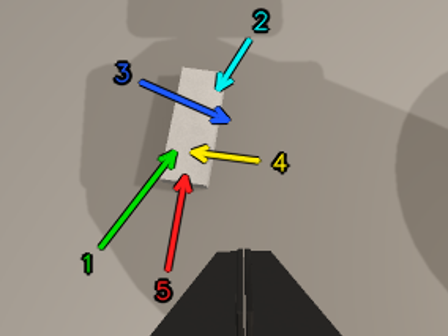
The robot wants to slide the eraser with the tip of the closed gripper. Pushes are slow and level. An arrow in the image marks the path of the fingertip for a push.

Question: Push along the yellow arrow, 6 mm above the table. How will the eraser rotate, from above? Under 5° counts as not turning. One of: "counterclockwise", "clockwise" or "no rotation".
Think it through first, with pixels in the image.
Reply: The push goes from (257, 160) to (193, 152).
In the image, it goes mostly left.
The center of mass is at (194, 126).
The push's line passes below the center of mass.
Pushing left, below the center of mass, turns it clockwise.
Answer: clockwise
